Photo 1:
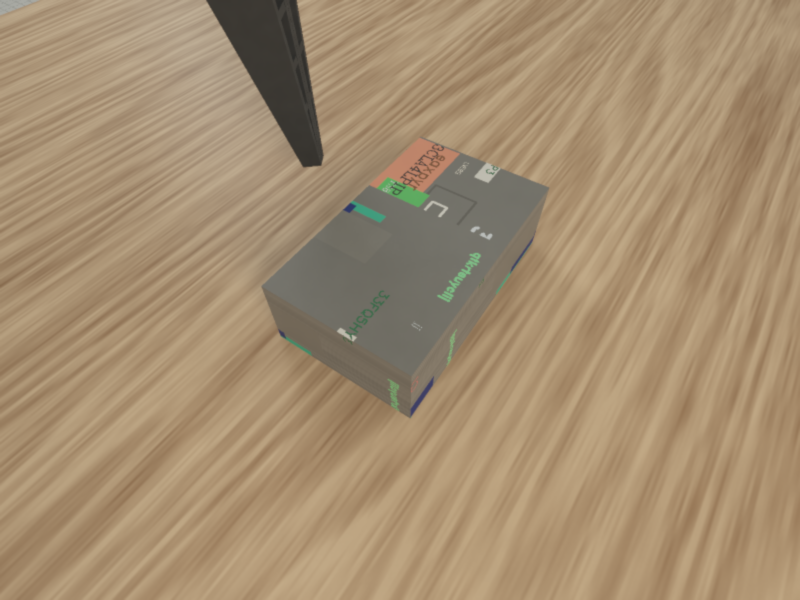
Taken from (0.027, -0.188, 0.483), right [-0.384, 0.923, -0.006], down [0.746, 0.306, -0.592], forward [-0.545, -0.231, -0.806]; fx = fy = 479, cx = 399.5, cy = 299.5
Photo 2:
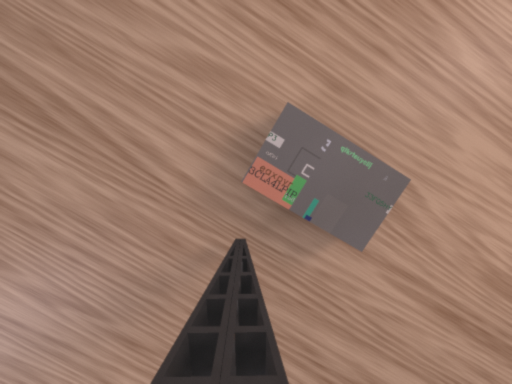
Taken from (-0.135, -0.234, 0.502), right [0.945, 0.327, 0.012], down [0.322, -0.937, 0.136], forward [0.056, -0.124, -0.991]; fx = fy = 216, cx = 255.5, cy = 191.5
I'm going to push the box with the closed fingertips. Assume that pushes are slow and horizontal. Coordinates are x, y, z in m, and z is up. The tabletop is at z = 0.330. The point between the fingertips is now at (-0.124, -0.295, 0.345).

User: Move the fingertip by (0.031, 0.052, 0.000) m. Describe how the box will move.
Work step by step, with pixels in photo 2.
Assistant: The push goes from (240, 243) to (302, 192).
In photo 2, it goes mostly right.
The center of mass is at (319, 178).
The push's line passes through the center of mass.
Pushing right, through the center of mass, slides it with almost no turn.
Answer: It slides along with almost no turn.

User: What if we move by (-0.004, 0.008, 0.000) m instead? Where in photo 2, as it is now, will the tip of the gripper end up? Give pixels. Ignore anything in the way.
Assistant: (239, 232)
